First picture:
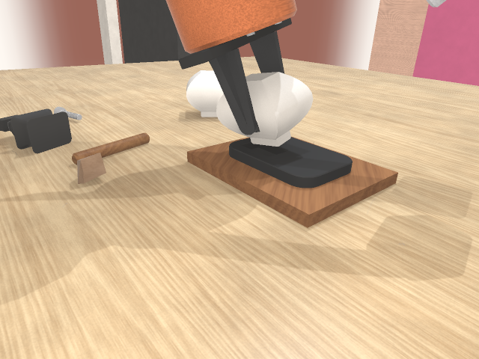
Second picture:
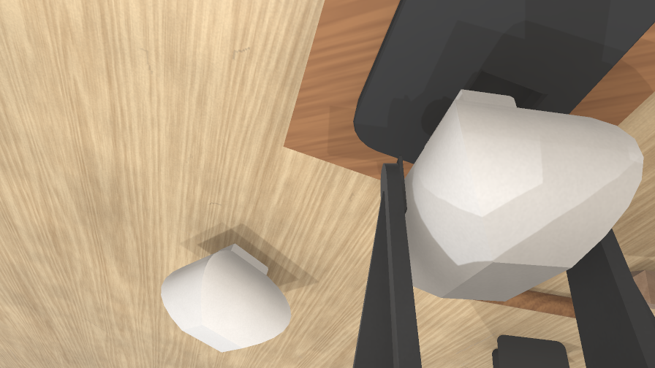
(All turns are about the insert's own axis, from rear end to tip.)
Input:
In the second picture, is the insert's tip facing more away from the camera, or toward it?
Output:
away

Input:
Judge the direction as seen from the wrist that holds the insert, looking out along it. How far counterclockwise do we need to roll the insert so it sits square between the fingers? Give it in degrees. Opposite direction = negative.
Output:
10

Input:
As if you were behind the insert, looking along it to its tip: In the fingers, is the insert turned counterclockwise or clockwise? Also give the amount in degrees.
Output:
clockwise, 10°
